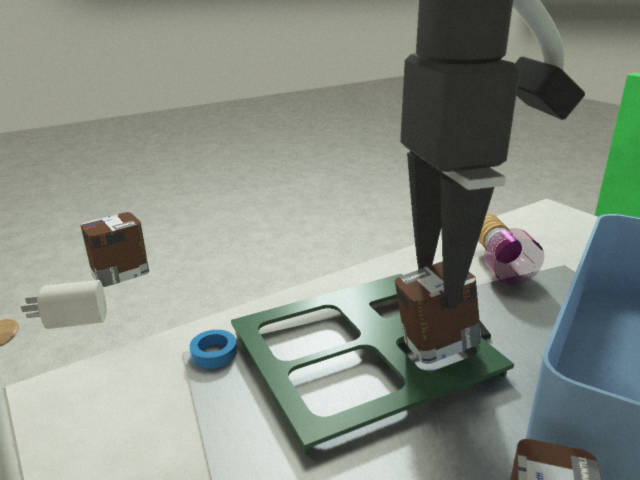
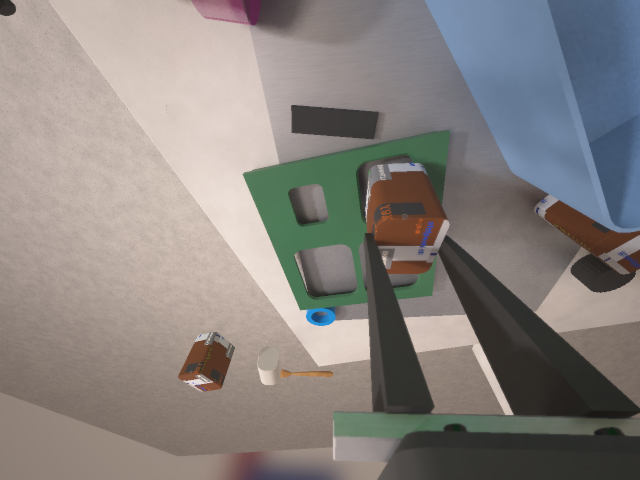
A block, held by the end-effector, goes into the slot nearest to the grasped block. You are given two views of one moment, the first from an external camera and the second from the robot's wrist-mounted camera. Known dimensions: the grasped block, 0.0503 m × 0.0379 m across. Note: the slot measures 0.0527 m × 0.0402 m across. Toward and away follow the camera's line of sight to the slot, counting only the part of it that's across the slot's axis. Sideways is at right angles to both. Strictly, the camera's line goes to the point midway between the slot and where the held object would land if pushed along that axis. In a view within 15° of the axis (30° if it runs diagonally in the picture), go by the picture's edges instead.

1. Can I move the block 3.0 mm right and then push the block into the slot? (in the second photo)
No. That move goes the wrong way. Tilt the block's rear end 7° right and 8° toward the camera, pivoting on its leading end. Twist it 8° counterclockwise, as seen from its rear end. Shift the block 3.0 mm left. Then slide it straight in.
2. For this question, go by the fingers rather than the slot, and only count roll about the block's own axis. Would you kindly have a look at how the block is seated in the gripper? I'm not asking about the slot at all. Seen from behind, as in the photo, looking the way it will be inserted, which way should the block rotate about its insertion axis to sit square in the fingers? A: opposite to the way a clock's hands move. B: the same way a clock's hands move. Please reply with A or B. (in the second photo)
B
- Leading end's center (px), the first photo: [442, 340]
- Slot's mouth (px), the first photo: [437, 345]
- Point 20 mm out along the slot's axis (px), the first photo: [439, 324]
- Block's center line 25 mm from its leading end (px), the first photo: [438, 314]
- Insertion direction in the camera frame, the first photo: [0.01, 0.89, 0.45]
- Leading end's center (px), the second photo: [392, 193]
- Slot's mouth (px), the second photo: [386, 192]
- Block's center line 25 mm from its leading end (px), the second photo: [397, 215]
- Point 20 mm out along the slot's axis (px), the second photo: [392, 204]
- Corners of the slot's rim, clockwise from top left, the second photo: [357, 165], [414, 153], [412, 216], [364, 224]
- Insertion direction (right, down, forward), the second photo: [0.03, -0.60, 0.80]
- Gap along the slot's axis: 6.1 mm
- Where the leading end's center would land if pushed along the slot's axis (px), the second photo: [390, 190]
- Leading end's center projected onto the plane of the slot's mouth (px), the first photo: [441, 346]
